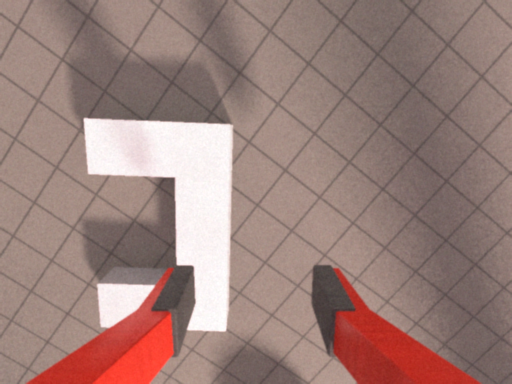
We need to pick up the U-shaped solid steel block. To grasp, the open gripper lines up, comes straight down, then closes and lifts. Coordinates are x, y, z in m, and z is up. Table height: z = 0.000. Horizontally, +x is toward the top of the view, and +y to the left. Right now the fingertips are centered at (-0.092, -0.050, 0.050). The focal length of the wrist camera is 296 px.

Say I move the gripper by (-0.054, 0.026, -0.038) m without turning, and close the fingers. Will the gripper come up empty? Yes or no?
Yes
